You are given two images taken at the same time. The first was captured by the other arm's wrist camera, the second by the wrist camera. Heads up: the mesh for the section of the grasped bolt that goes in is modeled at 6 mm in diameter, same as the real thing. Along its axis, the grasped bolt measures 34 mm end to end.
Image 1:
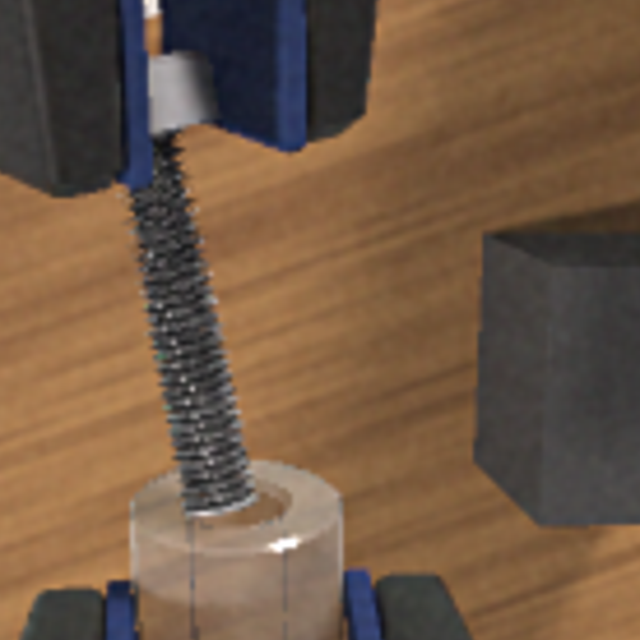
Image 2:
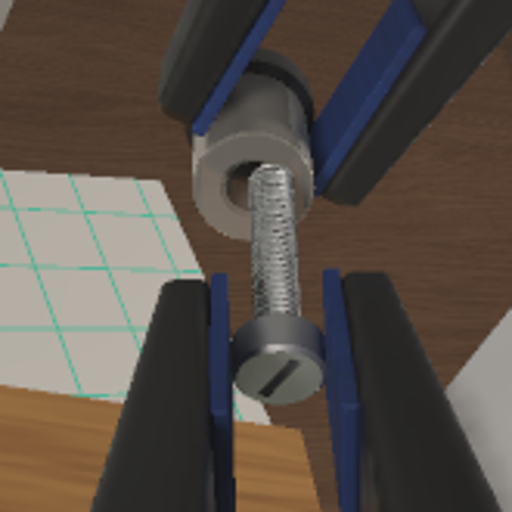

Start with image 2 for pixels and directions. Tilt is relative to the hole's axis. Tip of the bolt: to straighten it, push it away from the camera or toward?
Away

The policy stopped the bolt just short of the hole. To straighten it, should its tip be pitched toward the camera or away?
Its tip should be pitched away from the camera.

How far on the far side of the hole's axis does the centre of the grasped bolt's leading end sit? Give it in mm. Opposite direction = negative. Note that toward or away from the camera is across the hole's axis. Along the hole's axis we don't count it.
-1.8

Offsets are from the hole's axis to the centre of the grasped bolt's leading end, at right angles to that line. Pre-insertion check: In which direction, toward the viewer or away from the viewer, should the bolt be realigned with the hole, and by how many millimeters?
Away from the viewer, 1.8 mm
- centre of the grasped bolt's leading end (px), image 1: (221, 507)
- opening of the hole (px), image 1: (235, 502)
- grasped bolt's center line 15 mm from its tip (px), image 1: (182, 317)
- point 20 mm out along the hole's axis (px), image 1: (226, 261)
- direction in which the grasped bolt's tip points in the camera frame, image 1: [0.20, 0.97, 0.16]
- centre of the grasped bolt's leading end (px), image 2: (271, 178)
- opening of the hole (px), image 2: (253, 188)
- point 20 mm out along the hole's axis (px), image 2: (256, 259)
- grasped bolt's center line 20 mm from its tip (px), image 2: (275, 288)
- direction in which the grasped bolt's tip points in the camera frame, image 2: [-0.02, -0.72, 0.69]
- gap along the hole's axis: 1.0 mm
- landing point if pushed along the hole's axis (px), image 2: (271, 175)
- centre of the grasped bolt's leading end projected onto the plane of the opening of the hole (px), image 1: (221, 519)
